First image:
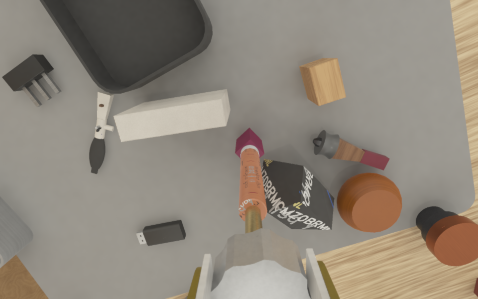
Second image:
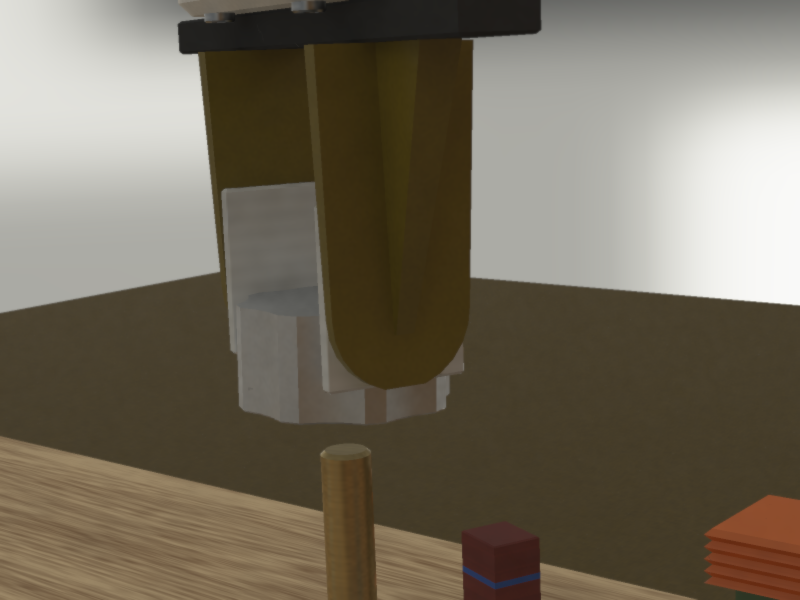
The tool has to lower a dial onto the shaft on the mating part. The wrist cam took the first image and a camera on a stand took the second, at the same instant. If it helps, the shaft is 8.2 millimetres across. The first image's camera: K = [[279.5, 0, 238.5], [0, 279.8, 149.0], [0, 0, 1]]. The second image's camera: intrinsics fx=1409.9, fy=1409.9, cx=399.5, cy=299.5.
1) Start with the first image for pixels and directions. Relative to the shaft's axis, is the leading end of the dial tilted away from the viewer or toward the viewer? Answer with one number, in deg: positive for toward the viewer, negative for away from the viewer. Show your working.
Leading end at (258, 265)
10 mm back along its center line: (260, 285)
If it were straight, that would be at (260, 284)
The difference has a component of 0.7 px away from the viewer
At about 2.24 px/mm, that's 0.7 / 2.24 = 0.3 mm
Its rear end leans asin(0.3 / 10) = 2° that way, so its leading end points toward the viewer
So: 2
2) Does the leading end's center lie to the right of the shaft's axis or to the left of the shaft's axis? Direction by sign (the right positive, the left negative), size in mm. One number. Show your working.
Leading end at (258, 265), shaft at (254, 250)
Gap along the axis ≈ 7.6 mm
Pushed straight on, it lands at (257, 252)
Its miss has a component of 2.9 px to the right
Scale that way ≈ 2.4 px/mm
Offset = 2.9 / 2.4 = 1.2 mm
So: 1.2
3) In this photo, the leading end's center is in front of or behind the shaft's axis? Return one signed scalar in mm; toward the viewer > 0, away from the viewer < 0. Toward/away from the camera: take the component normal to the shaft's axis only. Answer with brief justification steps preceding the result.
The first image: leading end at (258, 265), shaft at (254, 250)
The second image: leading end at (345, 401), shaft at (345, 449)
Let g be the gap along the axis, d the offset away from the first image's camera, and s the offset to the right in the first image
s ≈ 1.2 mm
In the first image it looks 5.5 mm out along the axis: 0.62 g + 0.79 d - 0.01 s = 5.5
In the second image it looks 7.7 mm out along the axis: 0.96 g + 0.11 d + 0.24 s = 7.7
Solving: g = 7.6 mm, d = 1.0 mm
So: -1.0
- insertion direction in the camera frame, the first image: [0.02, -0.31, 0.95]
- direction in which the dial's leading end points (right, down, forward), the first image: [0.01, -0.34, 0.94]
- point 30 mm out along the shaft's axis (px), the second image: (337, 265)
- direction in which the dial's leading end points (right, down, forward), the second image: [0.01, 0.99, 0.15]
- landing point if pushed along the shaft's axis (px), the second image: (348, 446)
